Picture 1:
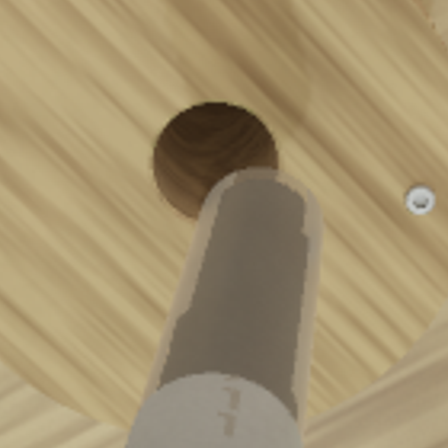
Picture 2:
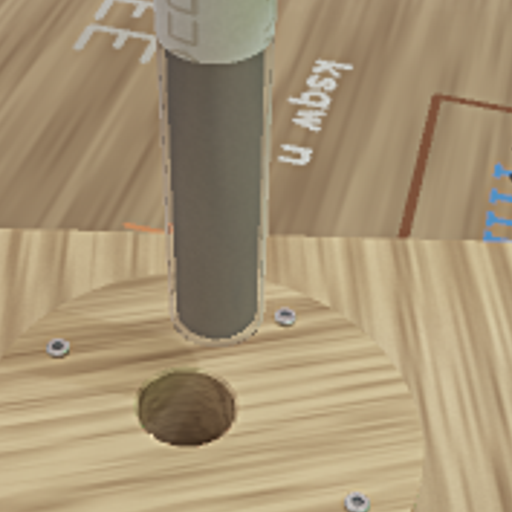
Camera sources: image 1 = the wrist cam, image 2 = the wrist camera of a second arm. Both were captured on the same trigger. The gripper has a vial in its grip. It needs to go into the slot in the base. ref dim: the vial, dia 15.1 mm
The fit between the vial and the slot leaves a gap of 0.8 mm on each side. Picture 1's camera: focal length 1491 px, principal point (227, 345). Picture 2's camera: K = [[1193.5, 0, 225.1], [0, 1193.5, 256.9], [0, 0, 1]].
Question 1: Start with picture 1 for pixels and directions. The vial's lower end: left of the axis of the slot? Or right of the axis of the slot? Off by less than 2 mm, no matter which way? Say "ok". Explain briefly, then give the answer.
Tip at (262, 224), slot at (215, 165)
Gap along the axis ≈ 17.6 mm
Pushed straight in, it lands at (259, 177)
Its miss has a component of 43.5 px right
Scale that way ≈ 7.61 px/mm
Offset = 43.5 / 7.61 = 5.7 mm
Answer: right

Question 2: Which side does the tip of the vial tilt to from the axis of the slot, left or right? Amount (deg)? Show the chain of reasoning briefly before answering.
Tip at (262, 224)
50 mm back along its center line: (222, 418)
If it were straight, that would be at (273, 420)
The difference has a component of 51.6 px left
At about 11.02 px/mm, that's 51.6 / 11.02 = 4.7 mm
Its tail end leans asin(4.7 / 50) = 5° that way, so its tip points right
Answer: right, 5°

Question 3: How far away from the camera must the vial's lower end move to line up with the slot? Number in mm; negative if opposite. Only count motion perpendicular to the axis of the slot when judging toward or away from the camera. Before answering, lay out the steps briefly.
Picture 1: tip at (262, 224), slot at (215, 165)
Picture 2: tip at (216, 314), slot at (186, 405)
Let g be the gap along the axis, d the offset away from picture 1's camera, and s the offset to the right in picture 1
s ≈ 5.7 mm
In picture 1 it looks 7.0 mm out along the axis: 0.32 g + 0.95 d - 0.04 s = 7.0
In picture 2 it looks 14.7 mm out along the axis: 0.65 g - 0.36 d + 0.67 s = 14.7
Solving: g = 17.7 mm, d = 1.7 mm
Answer: -1.7
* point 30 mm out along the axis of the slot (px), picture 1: (213, 249)
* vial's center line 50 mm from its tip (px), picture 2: (215, 65)
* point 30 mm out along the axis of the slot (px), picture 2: (191, 274)
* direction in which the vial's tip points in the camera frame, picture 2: [0.00, 0.69, 0.73]
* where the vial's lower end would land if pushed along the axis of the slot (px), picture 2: (212, 387)
